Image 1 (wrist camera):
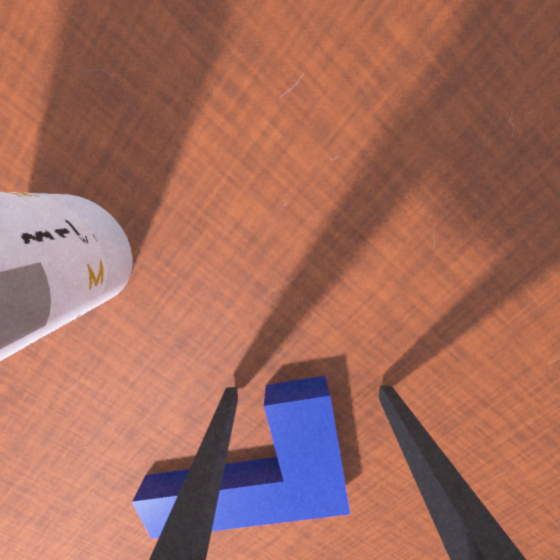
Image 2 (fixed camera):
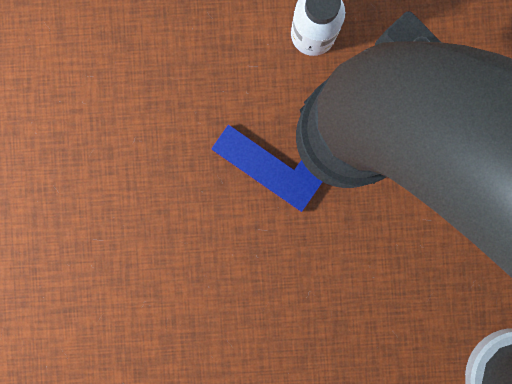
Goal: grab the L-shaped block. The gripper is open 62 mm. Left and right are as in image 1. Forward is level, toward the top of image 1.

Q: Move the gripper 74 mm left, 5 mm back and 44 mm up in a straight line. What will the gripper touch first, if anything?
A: Nothing
